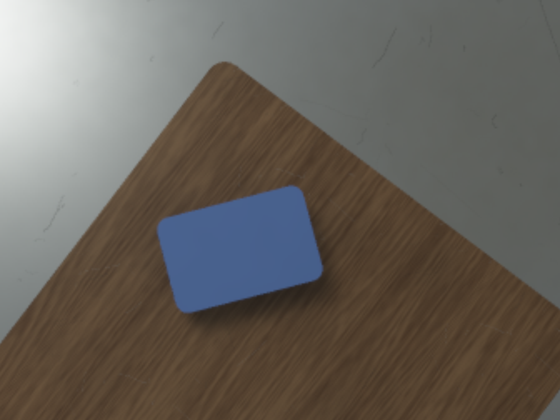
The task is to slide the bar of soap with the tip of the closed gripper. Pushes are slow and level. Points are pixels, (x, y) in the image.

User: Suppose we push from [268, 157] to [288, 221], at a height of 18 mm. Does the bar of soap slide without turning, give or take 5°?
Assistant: No
